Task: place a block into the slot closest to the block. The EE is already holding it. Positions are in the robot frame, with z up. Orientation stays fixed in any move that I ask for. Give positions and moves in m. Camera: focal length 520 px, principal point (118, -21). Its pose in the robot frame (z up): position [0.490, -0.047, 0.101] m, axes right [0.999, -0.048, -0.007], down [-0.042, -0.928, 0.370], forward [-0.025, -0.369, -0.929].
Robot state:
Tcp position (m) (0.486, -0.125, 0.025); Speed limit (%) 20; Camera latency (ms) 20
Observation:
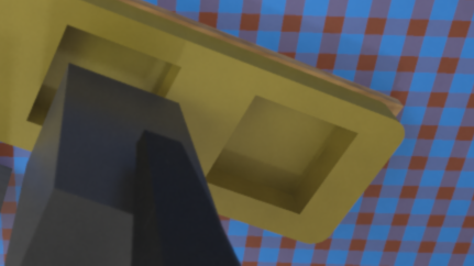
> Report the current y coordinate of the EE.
-0.125
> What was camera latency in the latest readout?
20 ms
